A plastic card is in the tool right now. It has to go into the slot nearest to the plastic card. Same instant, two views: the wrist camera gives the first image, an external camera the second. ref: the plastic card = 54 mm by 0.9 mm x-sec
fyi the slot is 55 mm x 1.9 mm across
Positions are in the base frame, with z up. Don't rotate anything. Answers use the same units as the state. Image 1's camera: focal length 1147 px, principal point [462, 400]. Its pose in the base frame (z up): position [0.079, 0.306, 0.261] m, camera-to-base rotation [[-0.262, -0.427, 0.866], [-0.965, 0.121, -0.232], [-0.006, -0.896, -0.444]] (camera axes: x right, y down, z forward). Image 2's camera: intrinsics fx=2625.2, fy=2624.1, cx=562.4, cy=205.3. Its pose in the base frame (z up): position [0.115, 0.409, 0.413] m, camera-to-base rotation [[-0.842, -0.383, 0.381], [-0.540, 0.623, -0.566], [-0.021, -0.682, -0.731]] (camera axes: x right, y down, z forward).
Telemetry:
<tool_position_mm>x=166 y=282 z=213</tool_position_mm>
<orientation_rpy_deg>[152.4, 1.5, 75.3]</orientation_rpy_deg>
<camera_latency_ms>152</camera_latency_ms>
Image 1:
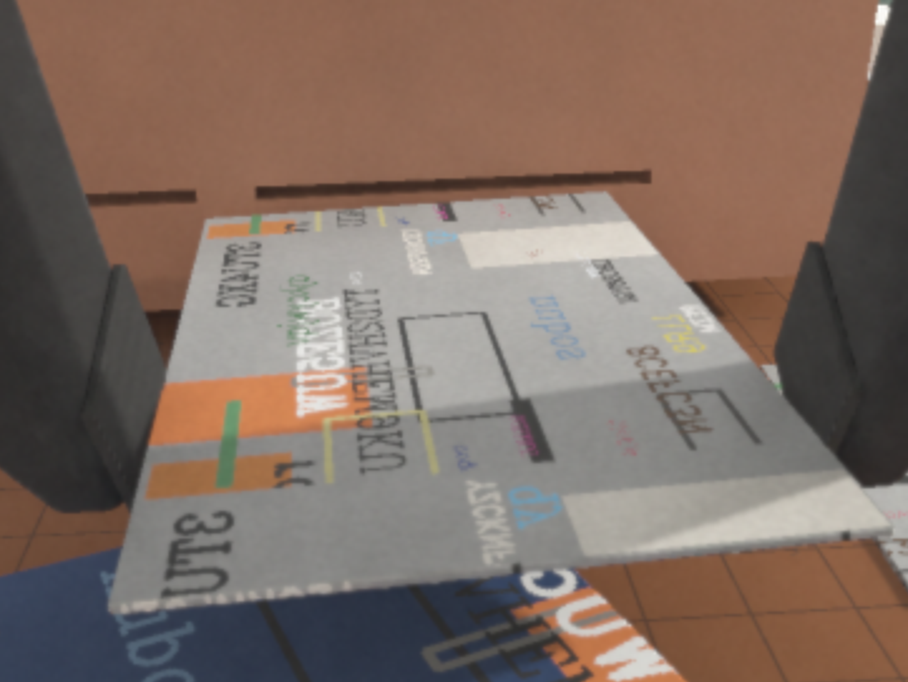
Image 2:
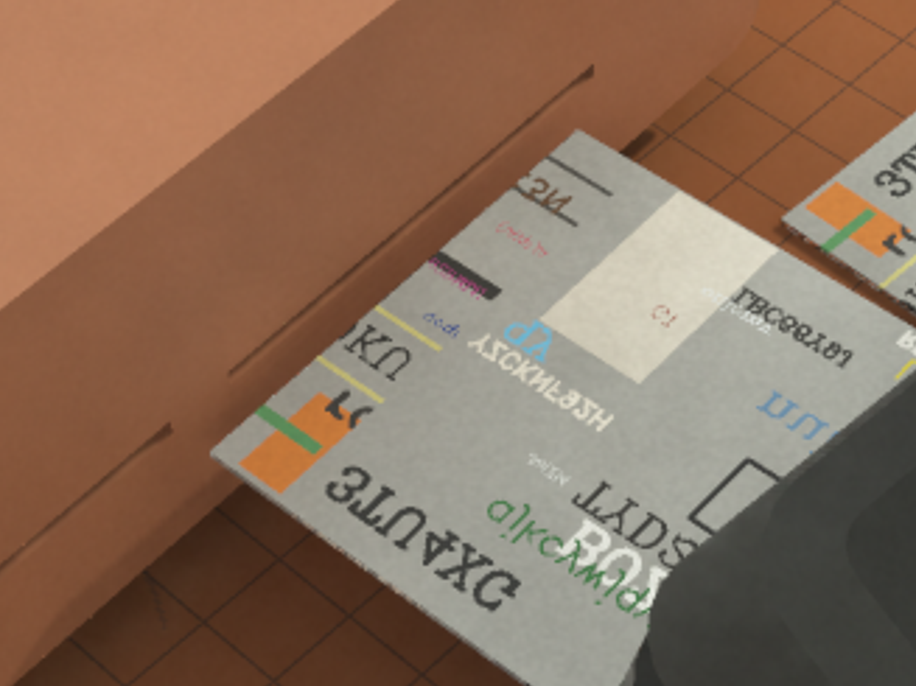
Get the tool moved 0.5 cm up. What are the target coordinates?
x=166 y=282 z=218
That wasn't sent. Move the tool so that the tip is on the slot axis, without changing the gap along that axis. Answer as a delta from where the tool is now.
x=-1 y=-7 z=2
